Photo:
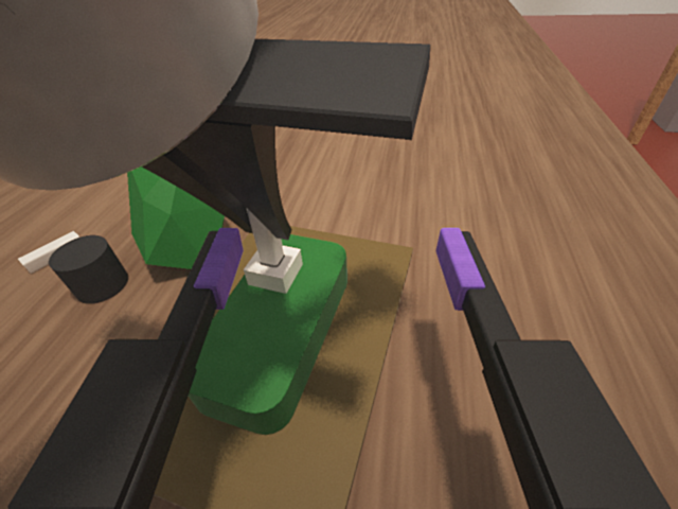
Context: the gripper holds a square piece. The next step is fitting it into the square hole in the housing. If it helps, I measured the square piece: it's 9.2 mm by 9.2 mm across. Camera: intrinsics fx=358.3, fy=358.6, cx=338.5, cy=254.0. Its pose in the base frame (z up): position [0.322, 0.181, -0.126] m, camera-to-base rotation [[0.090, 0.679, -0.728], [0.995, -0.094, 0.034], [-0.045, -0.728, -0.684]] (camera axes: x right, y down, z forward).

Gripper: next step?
It's lined up and straight, so push it straight in.
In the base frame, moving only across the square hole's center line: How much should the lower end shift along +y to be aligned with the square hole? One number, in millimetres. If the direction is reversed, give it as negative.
-0.2
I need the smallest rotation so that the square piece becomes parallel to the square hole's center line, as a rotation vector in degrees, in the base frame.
[0, 0, 0]
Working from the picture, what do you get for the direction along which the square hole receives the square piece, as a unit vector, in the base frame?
[0.00, 0.00, -1.00]
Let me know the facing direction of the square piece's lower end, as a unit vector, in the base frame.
[0.00, 0.00, -1.00]
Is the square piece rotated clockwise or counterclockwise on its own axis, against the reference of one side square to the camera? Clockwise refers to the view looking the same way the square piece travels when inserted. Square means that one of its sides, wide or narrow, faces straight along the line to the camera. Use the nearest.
clockwise
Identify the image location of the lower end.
(272, 257)
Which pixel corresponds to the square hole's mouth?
(272, 259)
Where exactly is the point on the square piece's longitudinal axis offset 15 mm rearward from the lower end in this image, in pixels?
(266, 233)
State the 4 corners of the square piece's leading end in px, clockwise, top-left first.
(268, 249), (285, 252), (276, 265), (259, 261)
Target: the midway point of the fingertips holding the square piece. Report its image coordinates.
(269, 232)
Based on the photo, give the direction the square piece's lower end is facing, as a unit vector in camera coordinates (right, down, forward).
[0.04, 0.73, 0.69]
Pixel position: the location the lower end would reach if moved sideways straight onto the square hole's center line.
(271, 257)
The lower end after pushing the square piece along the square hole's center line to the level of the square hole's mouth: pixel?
(272, 259)
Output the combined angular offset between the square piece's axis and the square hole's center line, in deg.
0 degrees
